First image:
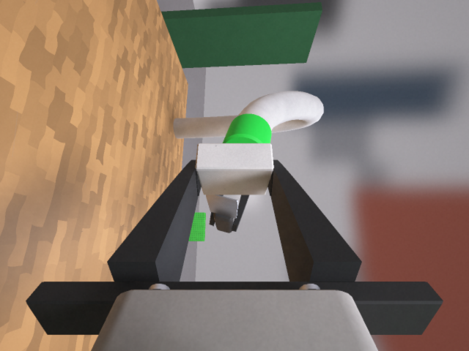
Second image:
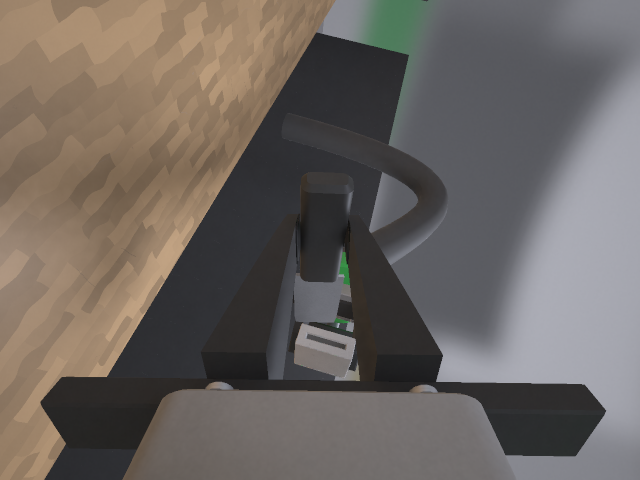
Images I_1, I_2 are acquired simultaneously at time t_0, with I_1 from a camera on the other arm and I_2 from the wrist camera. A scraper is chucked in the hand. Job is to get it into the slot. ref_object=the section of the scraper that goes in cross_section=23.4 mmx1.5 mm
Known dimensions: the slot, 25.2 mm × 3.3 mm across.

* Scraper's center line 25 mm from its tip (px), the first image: [222, 206]
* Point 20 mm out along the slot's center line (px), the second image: [329, 325]
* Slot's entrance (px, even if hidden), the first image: [234, 183]
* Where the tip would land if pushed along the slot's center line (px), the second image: [312, 337]
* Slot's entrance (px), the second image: [326, 341]

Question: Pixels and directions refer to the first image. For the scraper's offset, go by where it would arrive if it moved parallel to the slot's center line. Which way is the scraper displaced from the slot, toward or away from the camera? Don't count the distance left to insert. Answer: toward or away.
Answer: away

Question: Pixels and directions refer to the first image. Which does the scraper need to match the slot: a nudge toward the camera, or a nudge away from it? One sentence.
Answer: It needs a nudge toward the camera.
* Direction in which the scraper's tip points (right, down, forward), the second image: [-0.05, 0.65, 0.76]
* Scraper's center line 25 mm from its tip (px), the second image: [316, 300]
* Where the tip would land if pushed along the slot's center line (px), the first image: [220, 183]
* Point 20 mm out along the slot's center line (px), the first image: [234, 196]

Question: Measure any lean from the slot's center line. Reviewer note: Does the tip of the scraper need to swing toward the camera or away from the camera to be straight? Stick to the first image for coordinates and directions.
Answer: The tip needs to swing 3° away from the camera.

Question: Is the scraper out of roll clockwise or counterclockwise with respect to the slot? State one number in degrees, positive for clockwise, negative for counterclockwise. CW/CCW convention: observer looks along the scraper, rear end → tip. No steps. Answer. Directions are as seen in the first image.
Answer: -15

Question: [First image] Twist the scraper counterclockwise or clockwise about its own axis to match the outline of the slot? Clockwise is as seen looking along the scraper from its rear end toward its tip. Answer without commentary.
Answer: Clockwise
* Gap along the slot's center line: 20.9 mm
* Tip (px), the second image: [314, 321]
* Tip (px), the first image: [221, 196]
